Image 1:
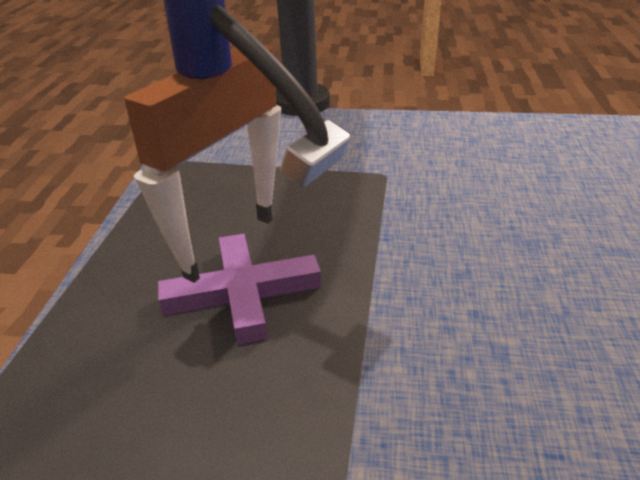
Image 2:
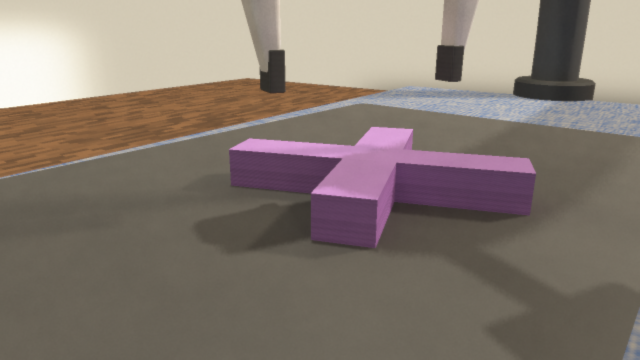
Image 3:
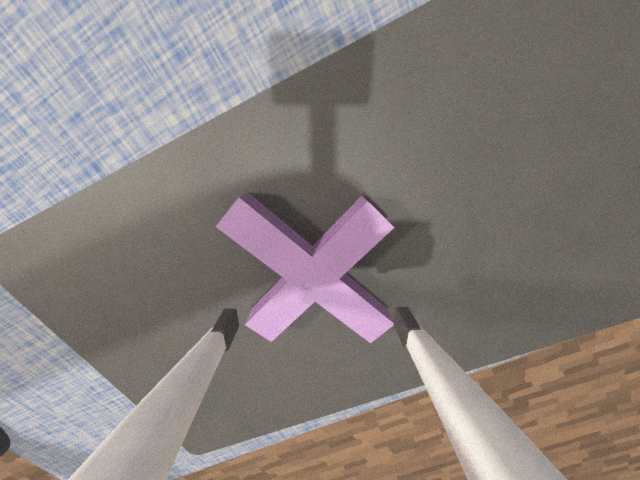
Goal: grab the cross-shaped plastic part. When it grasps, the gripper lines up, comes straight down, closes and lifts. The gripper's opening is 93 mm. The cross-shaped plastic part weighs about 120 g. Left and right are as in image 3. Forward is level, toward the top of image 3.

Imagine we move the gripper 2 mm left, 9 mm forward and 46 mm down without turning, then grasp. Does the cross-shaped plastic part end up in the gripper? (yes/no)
yes
